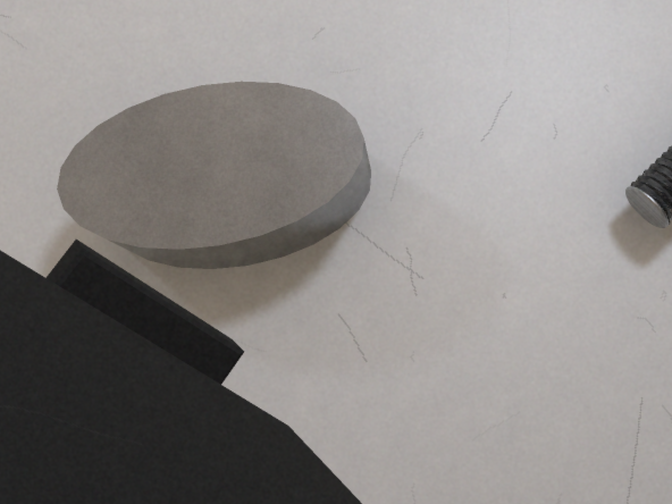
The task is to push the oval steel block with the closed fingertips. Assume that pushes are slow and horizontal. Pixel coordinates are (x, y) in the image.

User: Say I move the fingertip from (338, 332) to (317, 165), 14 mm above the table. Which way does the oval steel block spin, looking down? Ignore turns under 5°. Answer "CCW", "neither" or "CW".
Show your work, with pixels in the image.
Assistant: In the image, it goes mostly up.
The center of mass is at (226, 179). Projected to the push's height, it's at (230, 185).
The push's line passes right of the center of mass.
Pushing up, right of the center of mass, turns it counterclockwise.
Answer: CCW
